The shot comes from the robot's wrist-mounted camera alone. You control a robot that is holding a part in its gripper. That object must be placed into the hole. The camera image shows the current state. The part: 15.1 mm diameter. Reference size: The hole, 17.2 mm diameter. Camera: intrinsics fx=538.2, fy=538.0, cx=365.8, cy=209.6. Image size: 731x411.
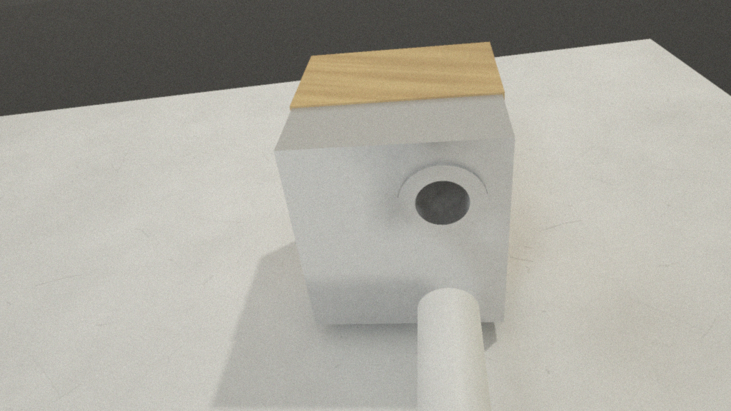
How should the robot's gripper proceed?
It's lined up and straight, so slide it straight in.
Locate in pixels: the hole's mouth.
(442, 203)
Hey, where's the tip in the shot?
(448, 309)
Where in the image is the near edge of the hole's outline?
(441, 180)
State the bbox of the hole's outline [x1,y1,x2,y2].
[415, 180, 469, 224]
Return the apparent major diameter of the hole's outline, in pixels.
55 px
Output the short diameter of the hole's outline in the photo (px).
44 px
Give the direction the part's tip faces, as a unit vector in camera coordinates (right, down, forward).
[0.08, -0.60, 0.80]
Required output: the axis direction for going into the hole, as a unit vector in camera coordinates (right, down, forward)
[0.08, -0.60, 0.80]
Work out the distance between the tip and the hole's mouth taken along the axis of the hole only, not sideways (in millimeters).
45 mm
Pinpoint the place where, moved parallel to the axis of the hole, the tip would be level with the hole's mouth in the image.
(442, 203)
